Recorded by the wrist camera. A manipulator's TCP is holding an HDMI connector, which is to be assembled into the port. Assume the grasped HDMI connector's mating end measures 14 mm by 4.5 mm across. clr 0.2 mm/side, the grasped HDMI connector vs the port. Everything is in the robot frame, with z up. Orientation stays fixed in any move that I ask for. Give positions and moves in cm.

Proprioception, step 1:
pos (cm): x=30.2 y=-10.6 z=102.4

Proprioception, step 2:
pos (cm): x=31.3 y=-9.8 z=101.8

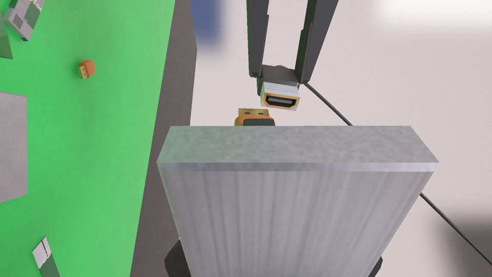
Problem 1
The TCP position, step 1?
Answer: x=30.2 y=-10.6 z=102.4
